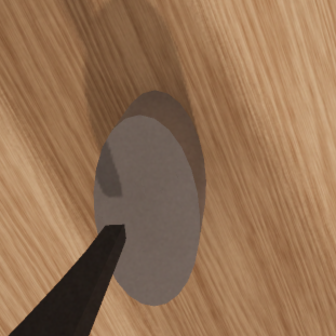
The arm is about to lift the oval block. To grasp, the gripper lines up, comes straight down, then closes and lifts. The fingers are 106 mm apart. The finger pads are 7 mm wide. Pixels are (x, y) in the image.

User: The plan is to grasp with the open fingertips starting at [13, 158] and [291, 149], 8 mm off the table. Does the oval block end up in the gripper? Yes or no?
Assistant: Yes
